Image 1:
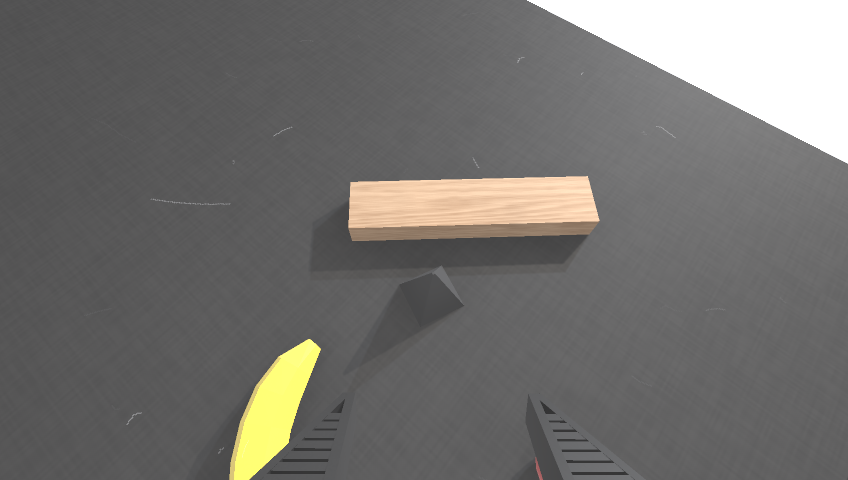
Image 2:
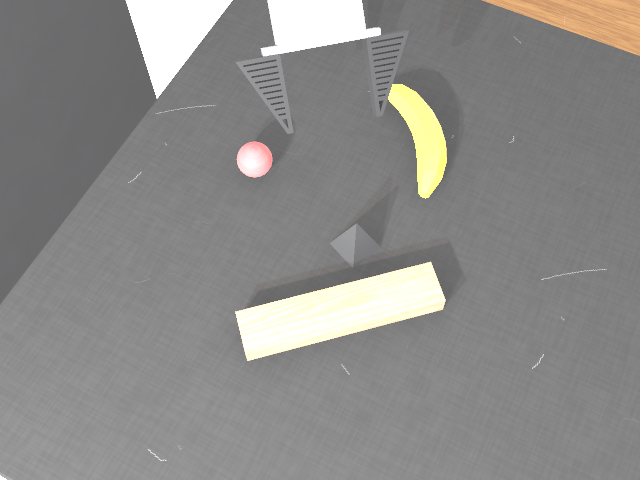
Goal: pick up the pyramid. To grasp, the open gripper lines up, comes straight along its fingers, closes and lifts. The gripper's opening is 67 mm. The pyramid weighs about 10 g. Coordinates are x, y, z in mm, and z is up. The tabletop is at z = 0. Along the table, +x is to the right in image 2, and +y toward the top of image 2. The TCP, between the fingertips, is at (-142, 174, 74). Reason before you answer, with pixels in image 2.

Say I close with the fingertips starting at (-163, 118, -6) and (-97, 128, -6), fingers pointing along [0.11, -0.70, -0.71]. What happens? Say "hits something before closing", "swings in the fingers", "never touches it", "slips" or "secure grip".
Open fingertips: (309, 234) and (387, 223)
Their height above the table: -6 mm
Way in: a finger hits the table at (306, 215).
Answer: hits something before closing
